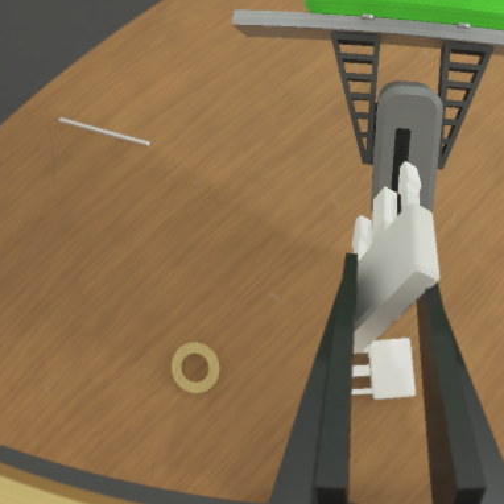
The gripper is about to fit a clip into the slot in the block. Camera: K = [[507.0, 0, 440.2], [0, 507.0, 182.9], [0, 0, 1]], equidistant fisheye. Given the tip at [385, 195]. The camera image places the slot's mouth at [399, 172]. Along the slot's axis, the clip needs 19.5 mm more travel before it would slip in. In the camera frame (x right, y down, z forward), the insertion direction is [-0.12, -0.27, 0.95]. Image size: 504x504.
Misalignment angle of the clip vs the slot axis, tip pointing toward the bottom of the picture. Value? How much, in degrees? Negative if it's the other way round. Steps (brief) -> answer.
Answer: Tip at [385, 195]
30 mm back along its center line: [384, 265]
If it were straight, that would be at [386, 232]
The difference has a component of 35.2 px toward the bottom of the picture
At about 3.75 px/mm, that's 35.2 / 3.75 = 9.4 mm
Its back end leans asin(9.4 / 30) = 18° that way, so its tip points toward the top of the picture
Answer: -18
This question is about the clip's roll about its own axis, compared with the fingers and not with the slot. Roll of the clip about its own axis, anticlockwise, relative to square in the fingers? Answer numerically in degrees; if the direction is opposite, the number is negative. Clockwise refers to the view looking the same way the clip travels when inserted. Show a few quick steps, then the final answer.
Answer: Across its tip, its midline runs from [379, 192] to [391, 199]
Square in the fingers, that would run from [377, 195] to [392, 196]
So it's rolled about 31° clockwise
Answer: -31
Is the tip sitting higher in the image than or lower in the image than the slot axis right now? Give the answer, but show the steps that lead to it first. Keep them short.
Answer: Tip at [385, 195], slot at [399, 172]
Gap along the axis ≈ 19.5 mm
Pushed straight in, it lands at [384, 178]
Its miss has a component of 4.9 px toward the bottom of the picture
Scale that way ≈ 2.91 px/mm
Offset = 4.9 / 2.91 = 1.7 mm
Answer: Lower
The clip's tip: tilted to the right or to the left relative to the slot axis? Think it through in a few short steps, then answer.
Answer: Tip at [385, 195]
30 mm back along its center line: [384, 265]
If it were straight, that would be at [386, 232]
The difference has a component of 3.5 px to the left
At about 4.09 px/mm, that's 3.5 / 4.09 = 0.9 mm
Its back end leans asin(0.9 / 30) = 2° that way, so its tip points to the right
Answer: Right
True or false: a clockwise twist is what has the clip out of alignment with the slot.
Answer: True
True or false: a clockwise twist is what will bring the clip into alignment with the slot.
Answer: False
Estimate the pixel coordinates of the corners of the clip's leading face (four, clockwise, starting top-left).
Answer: [405, 160], [417, 168], [366, 227], [355, 221]
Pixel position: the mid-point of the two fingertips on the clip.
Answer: [387, 265]
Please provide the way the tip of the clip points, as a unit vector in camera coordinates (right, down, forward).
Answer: [-0.08, -0.56, 0.82]
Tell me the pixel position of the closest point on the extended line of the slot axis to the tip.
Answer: [402, 189]
